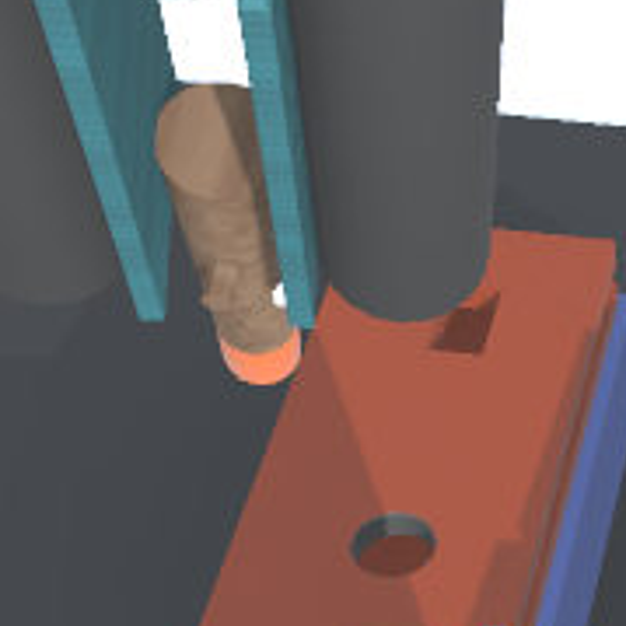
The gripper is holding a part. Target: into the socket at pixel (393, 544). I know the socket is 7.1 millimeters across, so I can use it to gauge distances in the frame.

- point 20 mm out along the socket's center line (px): (359, 374)
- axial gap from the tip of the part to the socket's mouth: 17.1 mm

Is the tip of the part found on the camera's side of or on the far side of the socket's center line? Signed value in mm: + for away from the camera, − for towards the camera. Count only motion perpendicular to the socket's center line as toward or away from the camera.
7.9

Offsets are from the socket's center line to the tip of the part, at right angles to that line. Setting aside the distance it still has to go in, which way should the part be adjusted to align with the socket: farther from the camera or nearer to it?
Nearer
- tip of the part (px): (262, 349)
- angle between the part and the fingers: 0.0°
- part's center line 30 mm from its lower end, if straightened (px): (179, 21)
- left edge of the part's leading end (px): (223, 356)

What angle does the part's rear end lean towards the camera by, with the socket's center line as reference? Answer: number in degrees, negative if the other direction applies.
22.9

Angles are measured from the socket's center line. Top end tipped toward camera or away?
toward

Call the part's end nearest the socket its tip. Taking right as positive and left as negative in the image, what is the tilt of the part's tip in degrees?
-1.8°

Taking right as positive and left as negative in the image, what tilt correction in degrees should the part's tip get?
1.8°
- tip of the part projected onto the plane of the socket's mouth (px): (298, 494)
